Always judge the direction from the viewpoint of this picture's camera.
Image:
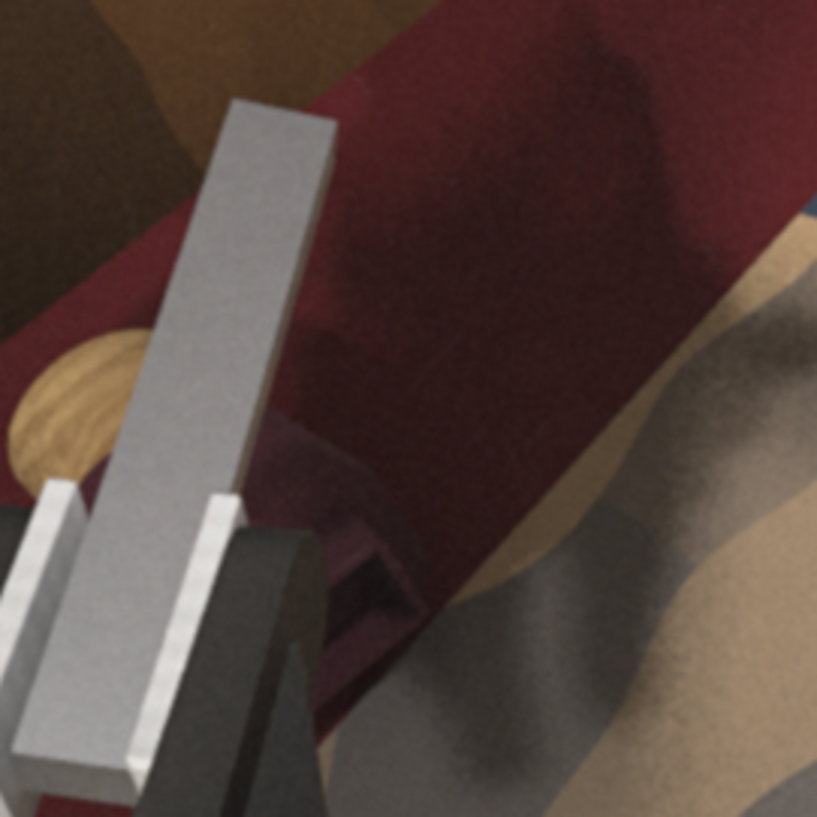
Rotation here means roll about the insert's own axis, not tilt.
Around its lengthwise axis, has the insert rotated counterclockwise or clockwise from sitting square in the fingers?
clockwise

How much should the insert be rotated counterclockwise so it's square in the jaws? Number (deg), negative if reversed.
10

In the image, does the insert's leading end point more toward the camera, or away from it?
away
